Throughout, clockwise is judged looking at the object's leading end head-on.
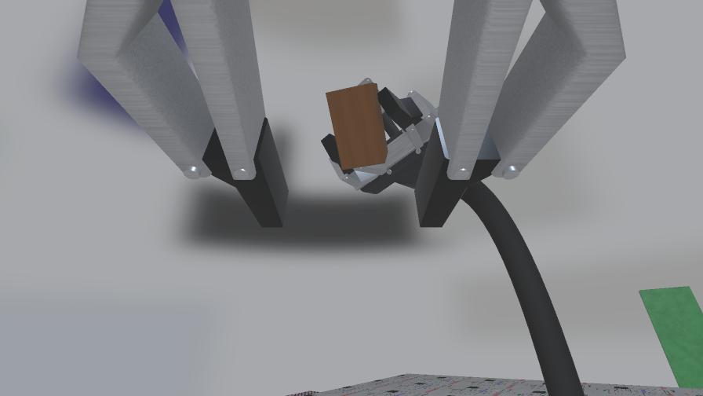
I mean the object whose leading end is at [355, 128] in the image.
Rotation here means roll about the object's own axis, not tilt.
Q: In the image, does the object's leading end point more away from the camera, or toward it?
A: toward
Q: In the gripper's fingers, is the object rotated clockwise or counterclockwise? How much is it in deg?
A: clockwise, 27°
